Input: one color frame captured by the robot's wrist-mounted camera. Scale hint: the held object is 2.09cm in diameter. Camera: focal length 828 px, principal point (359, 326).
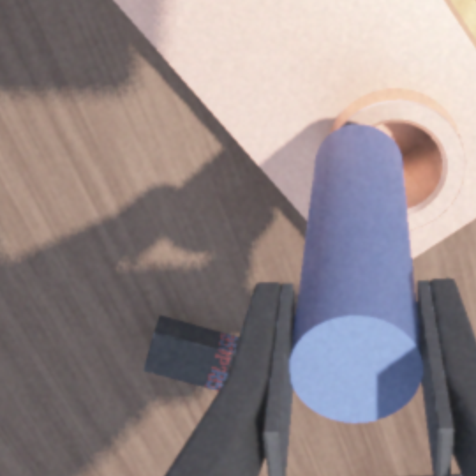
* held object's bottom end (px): (358, 166)
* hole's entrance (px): (395, 169)
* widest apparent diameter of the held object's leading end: 88 px
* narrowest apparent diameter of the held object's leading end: 82 px
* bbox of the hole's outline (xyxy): [348, 123, 442, 212]
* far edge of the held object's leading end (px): (362, 206)
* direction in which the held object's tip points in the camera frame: [0.00, -0.56, 0.83]
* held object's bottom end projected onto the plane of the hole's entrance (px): (357, 148)
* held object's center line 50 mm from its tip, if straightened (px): (362, 272)
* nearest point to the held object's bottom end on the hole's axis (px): (398, 188)
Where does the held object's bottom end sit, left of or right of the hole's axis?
left
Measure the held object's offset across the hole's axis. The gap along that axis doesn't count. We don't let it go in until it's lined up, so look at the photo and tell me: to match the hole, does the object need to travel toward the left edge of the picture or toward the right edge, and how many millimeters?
Toward the right edge, 8.9 mm
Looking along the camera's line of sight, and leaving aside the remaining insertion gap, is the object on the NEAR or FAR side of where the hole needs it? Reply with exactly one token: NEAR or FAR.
NEAR
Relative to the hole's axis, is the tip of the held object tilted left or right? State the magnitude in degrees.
right, 1.1 degrees
